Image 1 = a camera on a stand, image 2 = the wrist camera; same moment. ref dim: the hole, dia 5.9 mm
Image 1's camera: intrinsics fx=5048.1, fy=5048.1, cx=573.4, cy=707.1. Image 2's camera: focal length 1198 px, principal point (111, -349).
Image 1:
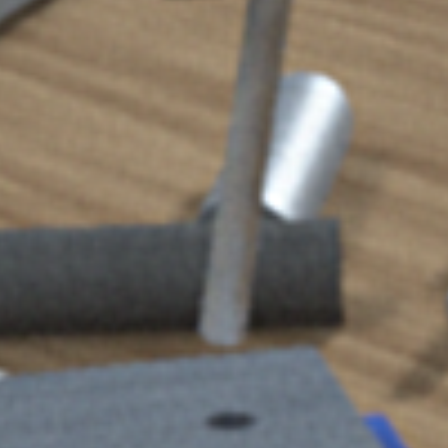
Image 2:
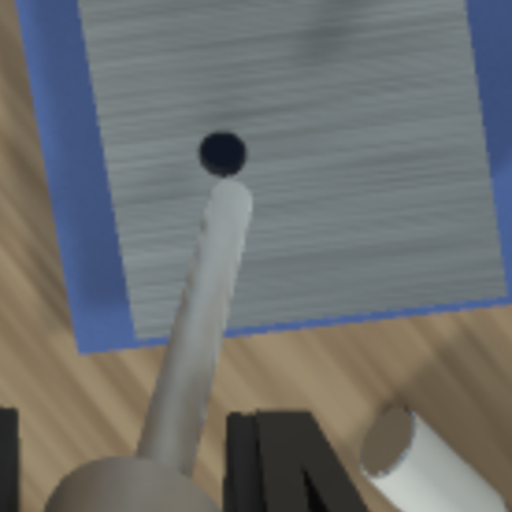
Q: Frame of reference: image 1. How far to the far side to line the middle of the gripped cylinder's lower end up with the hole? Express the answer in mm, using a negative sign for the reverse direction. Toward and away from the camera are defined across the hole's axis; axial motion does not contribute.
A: 0.0
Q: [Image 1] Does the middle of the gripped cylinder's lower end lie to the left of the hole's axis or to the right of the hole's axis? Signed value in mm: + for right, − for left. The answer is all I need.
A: -0.7
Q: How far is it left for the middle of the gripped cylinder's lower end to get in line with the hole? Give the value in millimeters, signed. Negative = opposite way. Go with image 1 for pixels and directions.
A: -0.7
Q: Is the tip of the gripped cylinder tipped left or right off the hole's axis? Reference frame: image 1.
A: left
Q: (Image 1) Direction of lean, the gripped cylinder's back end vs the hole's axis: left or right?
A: right
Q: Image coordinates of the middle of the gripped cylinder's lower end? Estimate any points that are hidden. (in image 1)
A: (221, 338)
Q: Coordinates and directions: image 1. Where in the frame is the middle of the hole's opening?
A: (231, 420)
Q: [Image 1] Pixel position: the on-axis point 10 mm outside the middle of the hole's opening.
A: (227, 335)
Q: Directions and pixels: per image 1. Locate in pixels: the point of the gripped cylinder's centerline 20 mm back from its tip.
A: (246, 165)
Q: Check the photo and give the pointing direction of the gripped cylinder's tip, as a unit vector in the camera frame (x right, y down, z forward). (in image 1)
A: [-0.16, 0.91, 0.37]
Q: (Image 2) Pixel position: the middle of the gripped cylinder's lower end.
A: (232, 197)
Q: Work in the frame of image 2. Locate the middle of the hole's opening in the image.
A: (222, 154)
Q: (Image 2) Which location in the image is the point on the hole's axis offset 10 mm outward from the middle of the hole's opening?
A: (225, 199)
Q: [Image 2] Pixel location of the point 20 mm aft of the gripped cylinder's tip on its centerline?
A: (203, 308)
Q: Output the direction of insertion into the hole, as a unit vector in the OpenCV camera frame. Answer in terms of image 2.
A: [0.06, -0.09, 0.99]
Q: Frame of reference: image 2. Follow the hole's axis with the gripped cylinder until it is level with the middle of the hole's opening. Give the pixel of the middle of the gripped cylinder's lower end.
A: (228, 154)
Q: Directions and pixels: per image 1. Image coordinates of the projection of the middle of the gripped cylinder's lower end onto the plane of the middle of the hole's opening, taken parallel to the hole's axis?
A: (224, 421)
